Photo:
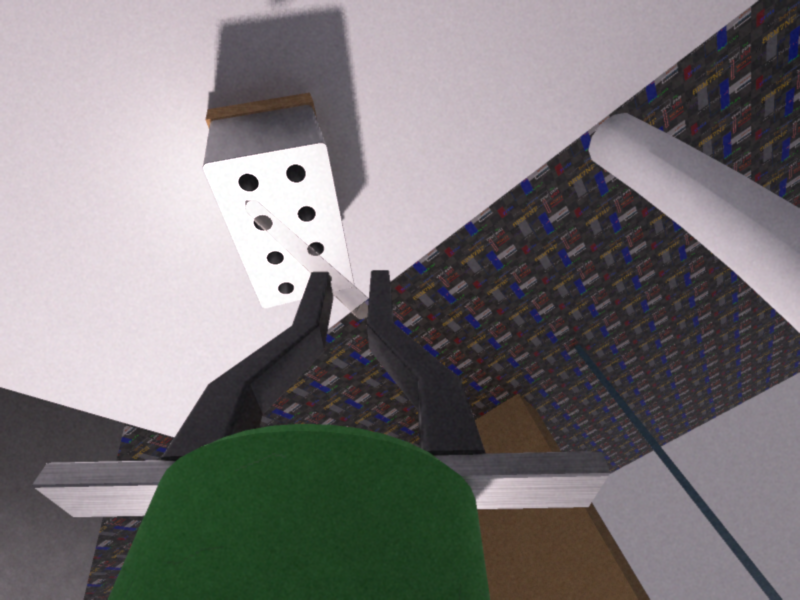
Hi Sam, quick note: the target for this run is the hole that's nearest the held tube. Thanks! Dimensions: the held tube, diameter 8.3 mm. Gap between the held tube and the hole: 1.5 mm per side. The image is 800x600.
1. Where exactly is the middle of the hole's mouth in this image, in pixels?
(248, 182)
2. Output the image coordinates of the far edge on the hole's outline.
(248, 192)
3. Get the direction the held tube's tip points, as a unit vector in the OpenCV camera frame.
[-0.65, -0.54, 0.53]
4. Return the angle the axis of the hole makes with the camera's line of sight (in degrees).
26
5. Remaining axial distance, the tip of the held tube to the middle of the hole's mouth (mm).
29 mm
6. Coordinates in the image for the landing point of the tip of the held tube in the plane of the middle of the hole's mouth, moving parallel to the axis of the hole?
(246, 176)
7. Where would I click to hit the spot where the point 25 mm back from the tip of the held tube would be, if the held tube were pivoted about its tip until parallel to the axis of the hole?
(246, 228)
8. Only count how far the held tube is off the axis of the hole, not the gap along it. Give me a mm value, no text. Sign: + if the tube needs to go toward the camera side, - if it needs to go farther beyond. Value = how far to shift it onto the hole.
-4
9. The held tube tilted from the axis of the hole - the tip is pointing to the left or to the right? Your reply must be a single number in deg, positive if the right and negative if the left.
-25
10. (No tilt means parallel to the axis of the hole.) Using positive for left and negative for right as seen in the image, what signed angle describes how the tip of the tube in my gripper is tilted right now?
25°
